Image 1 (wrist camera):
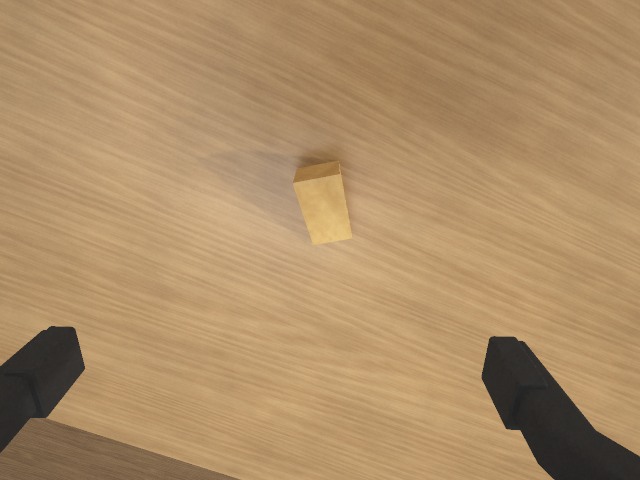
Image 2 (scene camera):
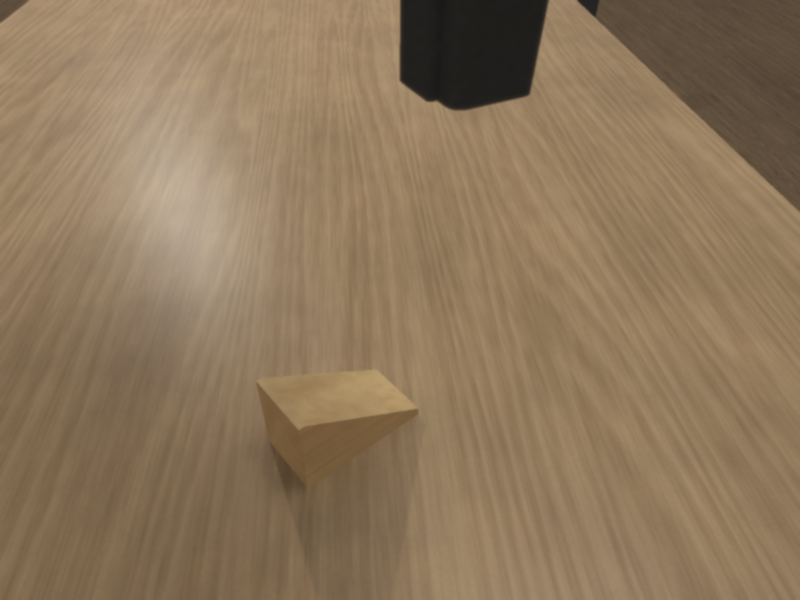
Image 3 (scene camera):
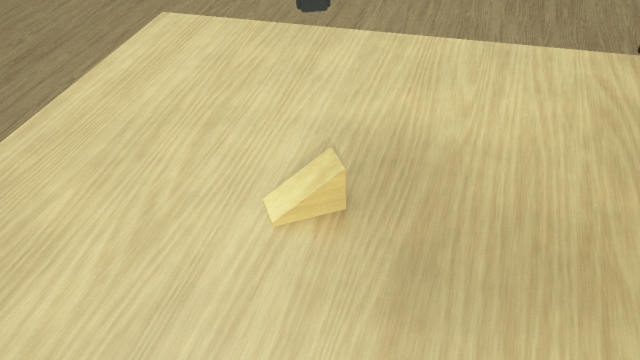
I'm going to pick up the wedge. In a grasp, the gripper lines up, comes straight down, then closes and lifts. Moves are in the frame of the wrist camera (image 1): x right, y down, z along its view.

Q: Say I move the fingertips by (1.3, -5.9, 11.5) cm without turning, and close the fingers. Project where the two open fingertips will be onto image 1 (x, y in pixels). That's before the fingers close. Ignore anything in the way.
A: (230, 178) and (423, 182)

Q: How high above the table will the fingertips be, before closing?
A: 1.2 cm

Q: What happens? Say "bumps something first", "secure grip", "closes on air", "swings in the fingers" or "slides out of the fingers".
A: secure grip
